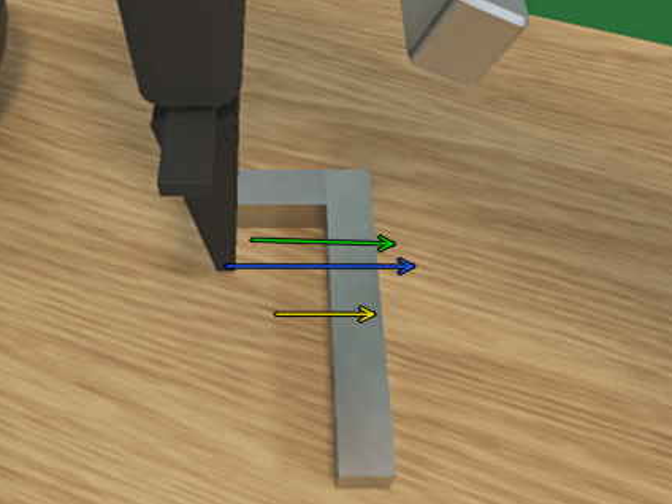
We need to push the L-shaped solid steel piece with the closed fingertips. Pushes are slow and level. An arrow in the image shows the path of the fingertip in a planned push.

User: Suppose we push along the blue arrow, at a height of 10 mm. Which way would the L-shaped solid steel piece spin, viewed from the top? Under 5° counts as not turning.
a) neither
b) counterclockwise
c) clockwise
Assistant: c
